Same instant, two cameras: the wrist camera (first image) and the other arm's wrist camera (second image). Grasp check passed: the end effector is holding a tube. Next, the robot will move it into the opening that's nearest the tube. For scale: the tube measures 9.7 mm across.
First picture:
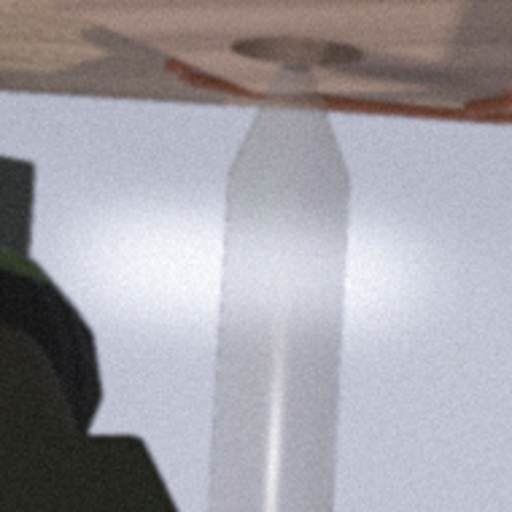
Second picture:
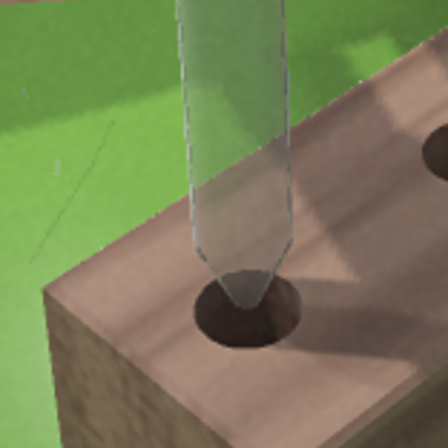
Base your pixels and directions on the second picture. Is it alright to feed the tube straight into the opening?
Yes. It's lined up and straight, so slide it straight in.
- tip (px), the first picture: (295, 68)
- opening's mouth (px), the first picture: (298, 51)
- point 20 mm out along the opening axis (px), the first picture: (284, 304)
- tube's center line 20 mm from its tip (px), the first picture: (281, 320)
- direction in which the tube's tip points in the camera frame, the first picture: [0.06, -1.00, 0.04]
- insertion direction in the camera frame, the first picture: [0.05, -1.00, 0.04]
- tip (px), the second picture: (246, 300)
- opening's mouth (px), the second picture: (248, 308)
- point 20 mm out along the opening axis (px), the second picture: (240, 157)
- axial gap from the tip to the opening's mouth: 0.1 cm
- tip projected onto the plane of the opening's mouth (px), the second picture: (247, 309)
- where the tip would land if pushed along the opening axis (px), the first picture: (296, 52)
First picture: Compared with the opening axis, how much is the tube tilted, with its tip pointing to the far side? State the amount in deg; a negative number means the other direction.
0
